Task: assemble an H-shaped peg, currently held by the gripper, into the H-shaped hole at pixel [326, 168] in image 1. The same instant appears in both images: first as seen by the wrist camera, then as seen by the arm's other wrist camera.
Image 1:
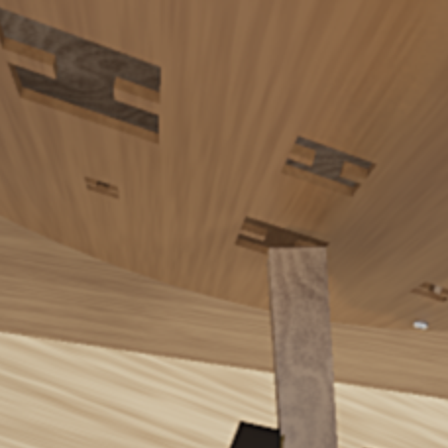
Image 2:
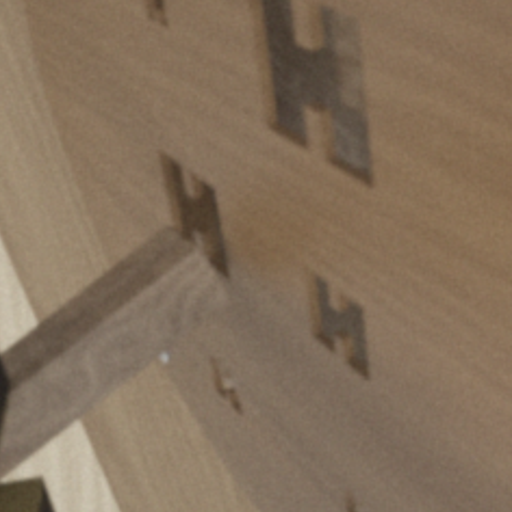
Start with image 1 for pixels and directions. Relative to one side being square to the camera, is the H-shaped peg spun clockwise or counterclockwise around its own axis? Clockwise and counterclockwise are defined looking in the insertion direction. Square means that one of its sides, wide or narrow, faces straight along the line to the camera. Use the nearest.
clockwise
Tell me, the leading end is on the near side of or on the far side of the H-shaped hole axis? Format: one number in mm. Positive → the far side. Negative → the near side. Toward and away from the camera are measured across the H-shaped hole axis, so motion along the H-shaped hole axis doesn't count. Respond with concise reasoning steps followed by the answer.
Image 1: leading end at (295, 254), H-shaped hole at (326, 168)
Image 2: leading end at (200, 260), H-shaped hole at (336, 323)
Let g be the gap along the axis, d the offset away from image 1's camera, and s the offset to the right in image 1
s ≈ -2.3 mm
In image 1 it looks 17.2 mm out along the axis: 0.89 g + 0.45 d + 0.01 s = 17.2
In image 2 it looks -18.3 mm across the axis (down is positive): -0.57 d + 0.82 s = -18.3
Solving: g = 4.8 mm, d = 28.8 mm
Answer: 28.8
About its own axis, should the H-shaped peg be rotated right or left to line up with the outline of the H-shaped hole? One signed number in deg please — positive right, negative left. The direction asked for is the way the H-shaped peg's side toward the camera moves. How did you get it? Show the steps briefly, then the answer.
Across its leading end, its midline runs from (267, 255) to (322, 253)
Matched to the H-shaped hole, that would run from (267, 254) to (321, 255)
So it's rolled about 8° left
Answer: 8
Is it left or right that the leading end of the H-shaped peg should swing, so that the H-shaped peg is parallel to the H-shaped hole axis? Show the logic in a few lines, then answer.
Leading end at (295, 254)
30 mm back along its center line: (304, 399)
If it were straight, that would be at (264, 395)
The difference has a component of 40.1 px right
At about 4.8 px/mm, that's 40.1 / 4.8 = 8.4 mm
Its back end leans asin(8.4 / 30) = 16° that way, so its leading end points left
Answer: right
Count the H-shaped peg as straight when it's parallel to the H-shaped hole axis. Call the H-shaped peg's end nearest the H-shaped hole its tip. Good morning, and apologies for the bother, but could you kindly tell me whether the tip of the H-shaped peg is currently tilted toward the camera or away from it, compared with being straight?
Toward
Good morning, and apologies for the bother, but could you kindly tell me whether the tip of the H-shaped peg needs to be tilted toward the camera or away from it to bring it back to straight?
Away
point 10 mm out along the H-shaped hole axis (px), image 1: (313, 227)
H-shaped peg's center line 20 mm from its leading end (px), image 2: (102, 336)
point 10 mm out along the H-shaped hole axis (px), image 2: (276, 353)
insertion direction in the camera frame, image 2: [0.89, -0.39, 0.24]
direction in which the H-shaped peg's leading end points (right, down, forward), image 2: [0.79, -0.61, 0.07]
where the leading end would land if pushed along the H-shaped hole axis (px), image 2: (225, 248)
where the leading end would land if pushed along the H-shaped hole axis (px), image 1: (299, 233)
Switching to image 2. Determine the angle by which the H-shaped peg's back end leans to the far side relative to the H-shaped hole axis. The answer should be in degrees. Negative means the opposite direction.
12
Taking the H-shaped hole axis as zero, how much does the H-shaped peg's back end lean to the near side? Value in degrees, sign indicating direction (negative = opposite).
-12
